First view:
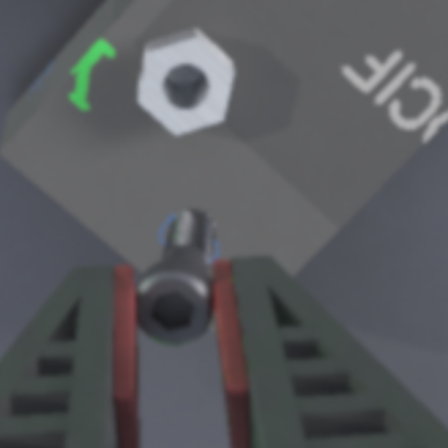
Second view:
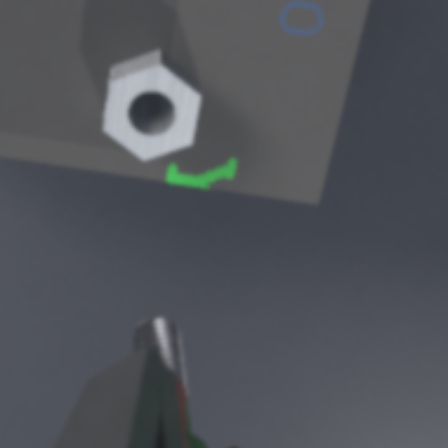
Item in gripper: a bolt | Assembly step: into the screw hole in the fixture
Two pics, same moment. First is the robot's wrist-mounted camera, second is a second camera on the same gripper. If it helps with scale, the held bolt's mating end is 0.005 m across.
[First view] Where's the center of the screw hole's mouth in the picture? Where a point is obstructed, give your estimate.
(186, 86)
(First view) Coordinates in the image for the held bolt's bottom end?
(193, 229)
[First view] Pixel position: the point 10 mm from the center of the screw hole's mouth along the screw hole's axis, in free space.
(188, 108)
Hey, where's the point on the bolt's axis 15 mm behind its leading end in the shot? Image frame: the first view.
(180, 281)
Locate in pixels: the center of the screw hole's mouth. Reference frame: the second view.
(151, 113)
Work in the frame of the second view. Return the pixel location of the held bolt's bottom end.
(156, 335)
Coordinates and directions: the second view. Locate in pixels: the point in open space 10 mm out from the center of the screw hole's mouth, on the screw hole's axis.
(151, 145)
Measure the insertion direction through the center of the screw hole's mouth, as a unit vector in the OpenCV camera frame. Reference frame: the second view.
[-0.02, -0.59, 0.81]
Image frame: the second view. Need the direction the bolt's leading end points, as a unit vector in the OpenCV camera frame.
[-0.08, -0.67, 0.74]
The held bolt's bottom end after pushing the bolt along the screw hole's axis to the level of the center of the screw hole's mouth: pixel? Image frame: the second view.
(158, 118)
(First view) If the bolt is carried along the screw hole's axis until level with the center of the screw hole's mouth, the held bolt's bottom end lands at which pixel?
(178, 90)
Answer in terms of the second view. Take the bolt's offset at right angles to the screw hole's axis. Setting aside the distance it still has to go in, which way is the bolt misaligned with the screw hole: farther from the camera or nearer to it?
Farther
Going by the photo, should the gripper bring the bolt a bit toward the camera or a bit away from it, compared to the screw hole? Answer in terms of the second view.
A bit toward the camera, 1 mm.
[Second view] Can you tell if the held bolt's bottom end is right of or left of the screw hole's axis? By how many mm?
1 mm right
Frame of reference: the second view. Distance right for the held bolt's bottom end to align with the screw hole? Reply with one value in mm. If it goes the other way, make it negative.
-1
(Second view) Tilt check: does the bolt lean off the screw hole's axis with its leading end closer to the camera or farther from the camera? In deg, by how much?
Hard to tell from this view: somewhere between 15° closer and 13° farther. A closer look or another angle would help.
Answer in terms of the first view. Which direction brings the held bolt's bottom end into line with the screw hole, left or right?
right
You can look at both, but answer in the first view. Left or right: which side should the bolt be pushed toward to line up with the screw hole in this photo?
right
